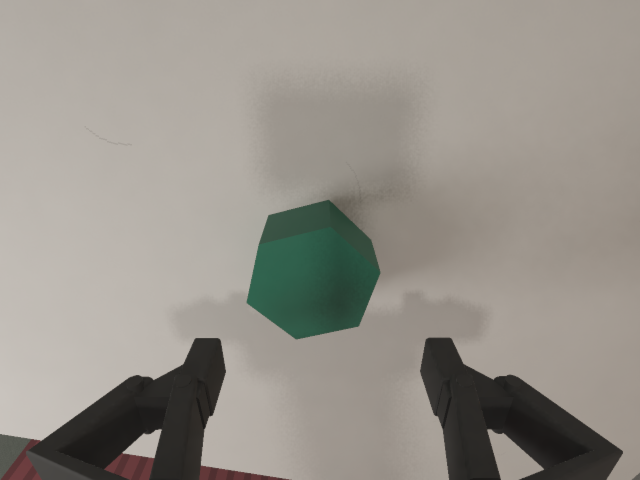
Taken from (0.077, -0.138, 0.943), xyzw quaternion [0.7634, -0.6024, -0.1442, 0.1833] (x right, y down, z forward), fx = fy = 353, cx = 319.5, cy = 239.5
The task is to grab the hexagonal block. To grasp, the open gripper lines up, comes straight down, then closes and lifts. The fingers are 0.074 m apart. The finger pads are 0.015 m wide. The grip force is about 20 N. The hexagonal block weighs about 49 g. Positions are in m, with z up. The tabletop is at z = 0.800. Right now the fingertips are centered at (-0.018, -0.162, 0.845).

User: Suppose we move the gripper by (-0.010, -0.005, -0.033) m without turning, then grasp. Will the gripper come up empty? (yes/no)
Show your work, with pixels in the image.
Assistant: Open fingertips: (249, 320) and (406, 320)
Their height above the table: 0.012 m
Way in: clear.
The fingers overlap it by 0.016 m from their tips.
They only catch its edge, so the first finger pushes it aside.
Answer: yes

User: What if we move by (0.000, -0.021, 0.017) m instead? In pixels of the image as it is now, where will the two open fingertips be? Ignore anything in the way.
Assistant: (272, 404) and (493, 404)

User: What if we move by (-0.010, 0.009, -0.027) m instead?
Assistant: (216, 323) and (380, 323)
